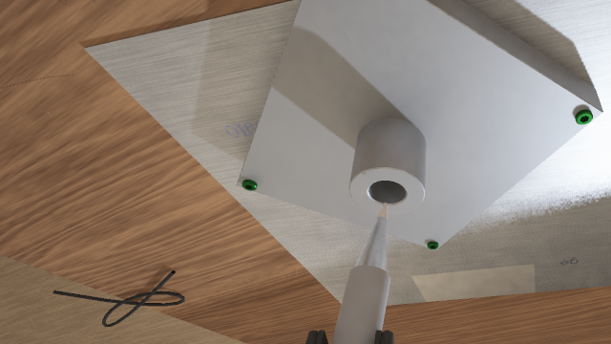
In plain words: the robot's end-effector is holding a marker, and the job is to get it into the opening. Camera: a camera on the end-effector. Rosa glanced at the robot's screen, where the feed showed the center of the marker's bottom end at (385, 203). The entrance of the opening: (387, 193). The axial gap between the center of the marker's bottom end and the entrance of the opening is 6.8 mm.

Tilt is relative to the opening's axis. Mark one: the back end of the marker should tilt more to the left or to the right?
right
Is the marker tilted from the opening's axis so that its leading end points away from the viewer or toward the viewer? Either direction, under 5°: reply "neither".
neither
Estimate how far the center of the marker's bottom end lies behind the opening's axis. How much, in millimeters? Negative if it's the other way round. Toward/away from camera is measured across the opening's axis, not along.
-2.2
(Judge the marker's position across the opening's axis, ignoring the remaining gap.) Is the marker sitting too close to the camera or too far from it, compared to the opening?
Too close
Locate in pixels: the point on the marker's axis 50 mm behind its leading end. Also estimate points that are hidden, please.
(359, 328)
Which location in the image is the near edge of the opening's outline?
(388, 181)
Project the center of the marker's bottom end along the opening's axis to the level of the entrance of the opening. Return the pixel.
(386, 189)
